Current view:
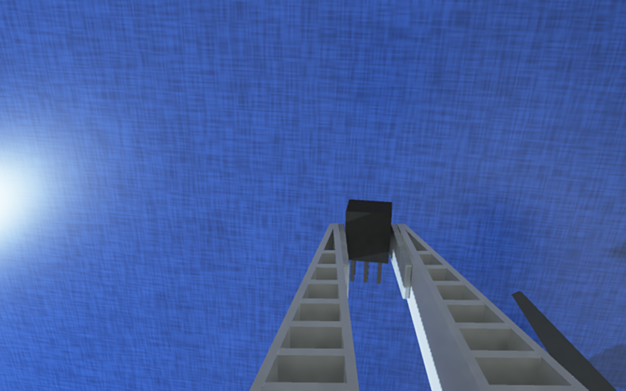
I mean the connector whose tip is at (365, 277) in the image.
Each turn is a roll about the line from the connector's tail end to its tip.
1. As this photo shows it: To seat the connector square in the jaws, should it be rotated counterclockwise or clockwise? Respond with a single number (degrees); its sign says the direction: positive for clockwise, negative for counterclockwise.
-9.2
